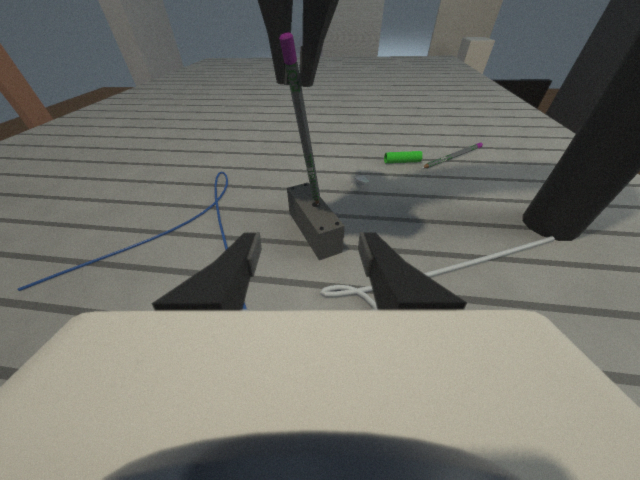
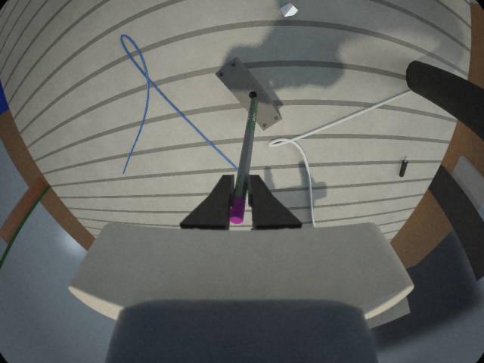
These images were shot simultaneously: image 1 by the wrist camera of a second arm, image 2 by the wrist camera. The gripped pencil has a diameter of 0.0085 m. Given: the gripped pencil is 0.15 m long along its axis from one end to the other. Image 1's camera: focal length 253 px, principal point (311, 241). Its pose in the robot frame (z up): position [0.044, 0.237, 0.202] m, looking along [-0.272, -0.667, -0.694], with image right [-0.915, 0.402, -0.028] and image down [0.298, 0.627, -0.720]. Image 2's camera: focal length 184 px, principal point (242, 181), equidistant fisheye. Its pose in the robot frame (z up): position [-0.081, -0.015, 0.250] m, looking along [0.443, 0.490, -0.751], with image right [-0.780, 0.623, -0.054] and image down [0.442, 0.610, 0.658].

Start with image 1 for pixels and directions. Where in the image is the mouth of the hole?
(316, 204)
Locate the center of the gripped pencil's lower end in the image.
(317, 204)
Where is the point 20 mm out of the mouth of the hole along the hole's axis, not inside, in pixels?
(315, 188)
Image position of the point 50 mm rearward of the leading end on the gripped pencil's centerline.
(310, 167)
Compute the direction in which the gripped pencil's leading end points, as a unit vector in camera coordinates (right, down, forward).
[0.15, 0.57, 0.81]
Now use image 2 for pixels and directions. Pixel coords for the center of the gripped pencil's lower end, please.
(255, 97)
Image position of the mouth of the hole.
(253, 95)
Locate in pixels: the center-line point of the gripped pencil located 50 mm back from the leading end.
(251, 121)
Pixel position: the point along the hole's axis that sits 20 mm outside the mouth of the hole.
(253, 99)
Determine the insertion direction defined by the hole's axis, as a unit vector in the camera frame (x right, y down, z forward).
[0.05, -0.66, 0.75]
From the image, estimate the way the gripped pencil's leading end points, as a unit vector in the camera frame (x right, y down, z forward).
[0.12, -0.80, 0.59]
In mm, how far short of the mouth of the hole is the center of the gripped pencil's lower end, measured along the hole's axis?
1.5 mm
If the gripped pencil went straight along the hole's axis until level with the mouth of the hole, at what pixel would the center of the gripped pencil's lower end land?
(255, 96)
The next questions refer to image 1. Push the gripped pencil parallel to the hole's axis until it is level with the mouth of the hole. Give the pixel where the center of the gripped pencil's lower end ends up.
(317, 205)
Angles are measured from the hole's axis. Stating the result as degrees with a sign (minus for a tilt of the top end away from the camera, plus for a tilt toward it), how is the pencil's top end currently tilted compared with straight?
+10.7°
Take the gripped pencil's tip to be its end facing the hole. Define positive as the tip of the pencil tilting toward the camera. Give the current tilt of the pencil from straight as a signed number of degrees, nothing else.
-10.7
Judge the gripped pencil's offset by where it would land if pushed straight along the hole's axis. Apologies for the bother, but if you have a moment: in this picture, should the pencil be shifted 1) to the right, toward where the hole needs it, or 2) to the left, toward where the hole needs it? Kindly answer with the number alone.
2
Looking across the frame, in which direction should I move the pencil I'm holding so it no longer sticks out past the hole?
To the left.
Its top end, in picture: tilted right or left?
left
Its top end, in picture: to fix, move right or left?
right
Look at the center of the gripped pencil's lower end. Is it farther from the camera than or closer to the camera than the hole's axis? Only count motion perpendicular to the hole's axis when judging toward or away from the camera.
Closer
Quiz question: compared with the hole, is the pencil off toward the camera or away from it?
Toward it
